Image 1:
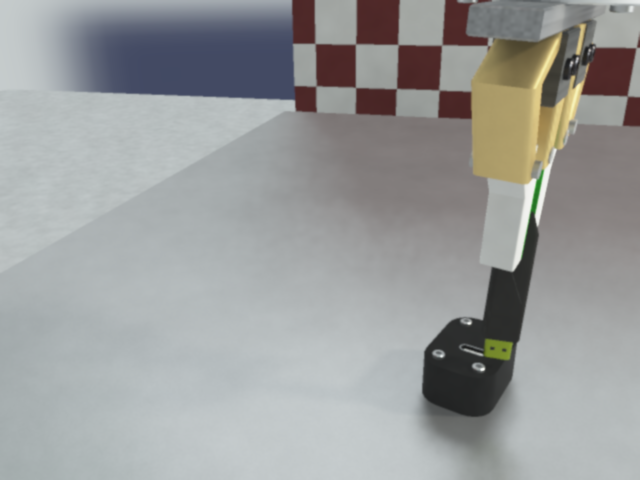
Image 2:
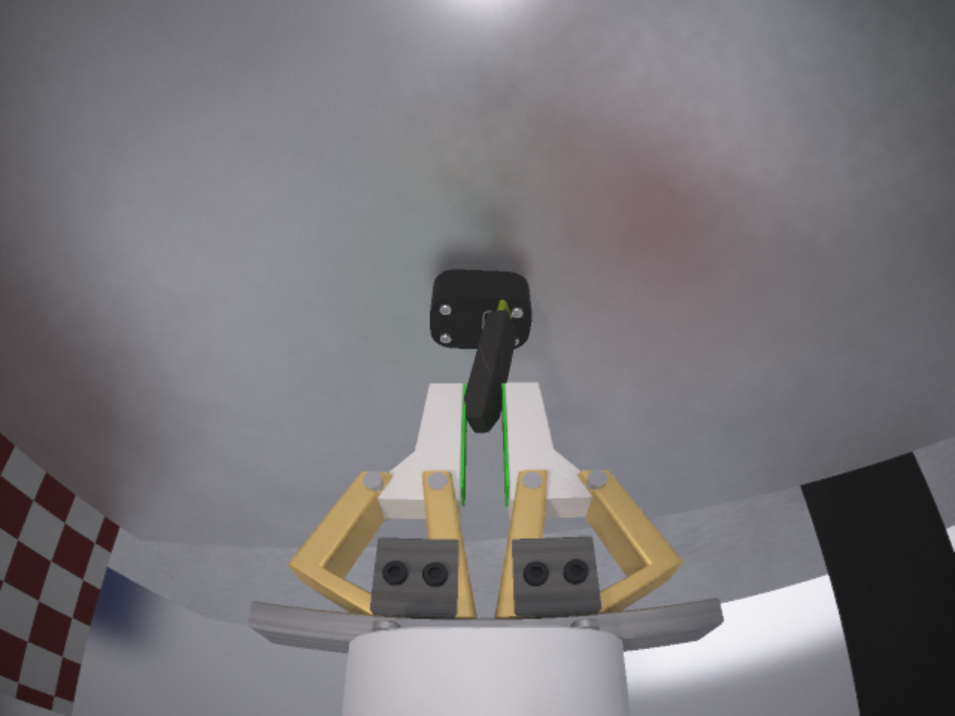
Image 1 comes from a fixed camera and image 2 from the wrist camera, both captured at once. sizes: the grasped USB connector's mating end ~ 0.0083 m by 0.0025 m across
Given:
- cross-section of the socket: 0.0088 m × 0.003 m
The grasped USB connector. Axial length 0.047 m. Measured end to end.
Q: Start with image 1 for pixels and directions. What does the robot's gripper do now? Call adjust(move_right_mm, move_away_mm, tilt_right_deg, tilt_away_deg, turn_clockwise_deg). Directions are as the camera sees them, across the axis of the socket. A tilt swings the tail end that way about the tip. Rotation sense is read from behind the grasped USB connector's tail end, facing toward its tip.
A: adjust(-7.2, 7.4, -3, -10, 24)

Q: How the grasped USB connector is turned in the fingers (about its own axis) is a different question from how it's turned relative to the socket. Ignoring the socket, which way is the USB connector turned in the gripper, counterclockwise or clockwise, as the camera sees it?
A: It's turned counterclockwise in the gripper.

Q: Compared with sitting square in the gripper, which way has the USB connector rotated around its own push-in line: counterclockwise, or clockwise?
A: It has rotated counterclockwise, by 21 degrees.
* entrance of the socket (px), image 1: (473, 350)
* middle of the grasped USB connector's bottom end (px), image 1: (496, 357)
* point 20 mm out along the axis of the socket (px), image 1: (479, 297)
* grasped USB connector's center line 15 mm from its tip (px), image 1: (503, 313)
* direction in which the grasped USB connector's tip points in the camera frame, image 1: [-0.09, 0.96, 0.25]
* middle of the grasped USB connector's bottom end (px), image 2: (505, 309)
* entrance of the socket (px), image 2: (488, 321)
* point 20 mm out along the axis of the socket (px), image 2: (488, 364)
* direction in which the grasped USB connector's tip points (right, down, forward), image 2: [0.19, -0.70, 0.69]
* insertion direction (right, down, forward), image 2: [0.00, -0.72, 0.69]
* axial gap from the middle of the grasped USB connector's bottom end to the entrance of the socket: 3 mm
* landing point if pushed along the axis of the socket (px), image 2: (505, 302)
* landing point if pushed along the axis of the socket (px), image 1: (495, 366)

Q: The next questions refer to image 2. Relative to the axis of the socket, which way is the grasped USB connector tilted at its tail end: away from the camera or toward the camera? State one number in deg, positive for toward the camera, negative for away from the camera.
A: 1
